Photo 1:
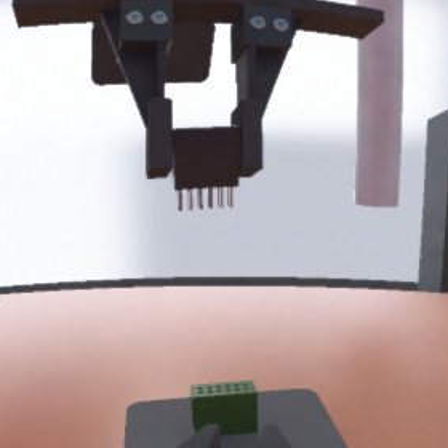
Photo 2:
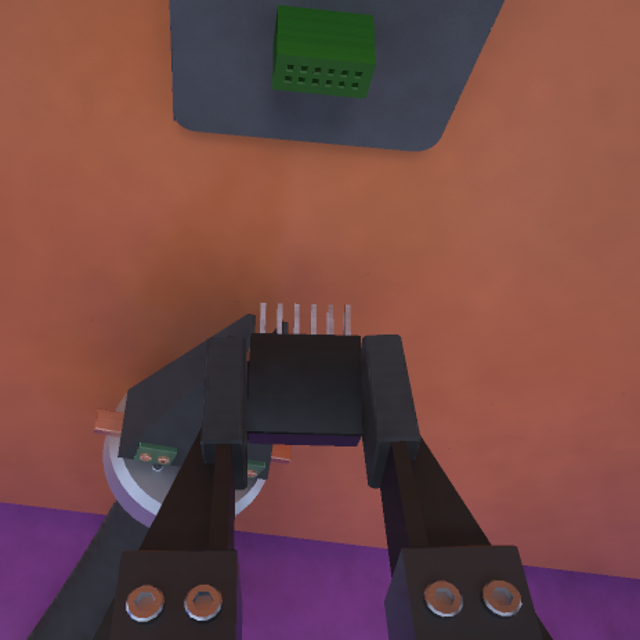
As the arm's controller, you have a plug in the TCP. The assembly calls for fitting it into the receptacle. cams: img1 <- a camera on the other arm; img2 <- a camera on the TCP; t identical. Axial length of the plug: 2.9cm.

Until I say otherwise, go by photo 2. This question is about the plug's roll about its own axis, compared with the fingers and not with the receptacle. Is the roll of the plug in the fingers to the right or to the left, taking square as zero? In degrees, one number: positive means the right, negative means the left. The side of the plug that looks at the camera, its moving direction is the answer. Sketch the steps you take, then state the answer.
Across its tip, its midline runs from (261, 308) to (349, 310)
Square in the fingers, that would run from (261, 307) to (349, 310)
So it's rolled about 0°
Answer: 0
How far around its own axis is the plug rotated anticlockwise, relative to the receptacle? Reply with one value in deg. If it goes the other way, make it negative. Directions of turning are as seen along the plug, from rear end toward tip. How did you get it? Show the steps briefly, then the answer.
Across its tip, its midline runs from (261, 308) to (349, 310)
Matched to the receptacle, that would run from (261, 305) to (348, 312)
So it's rolled about 6° anticlockwise
Answer: 6
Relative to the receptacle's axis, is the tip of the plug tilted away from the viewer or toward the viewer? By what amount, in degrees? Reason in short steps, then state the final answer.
Tip at (305, 309)
20 mm back along its center line: (303, 398)
If it were straight, that would be at (305, 396)
The difference has a component of 1.8 px away from the viewer
At about 1.93 px/mm, that's 1.8 / 1.93 = 0.9 mm
Its rear end leans asin(0.9 / 20) = 3° that way, so its tip points toward the viewer
Answer: Toward, 3°
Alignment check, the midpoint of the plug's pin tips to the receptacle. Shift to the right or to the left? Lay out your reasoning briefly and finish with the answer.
Tip at (305, 309), receptacle at (323, 77)
Gap along the axis ≈ 69.2 mm
Pushed straight in, it lands at (303, 72)
Its miss has a component of 19.0 px to the left
Scale that way ≈ 3.94 px/mm
Offset = 19.0 / 3.94 = 4.8 mm
Answer: Right
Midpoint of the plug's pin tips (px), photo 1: (205, 208)
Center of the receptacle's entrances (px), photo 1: (223, 388)
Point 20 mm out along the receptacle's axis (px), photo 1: (221, 340)
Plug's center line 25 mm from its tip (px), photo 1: (204, 136)
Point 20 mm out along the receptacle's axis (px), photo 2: (324, 136)
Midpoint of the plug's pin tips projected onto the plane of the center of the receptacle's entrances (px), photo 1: (209, 388)
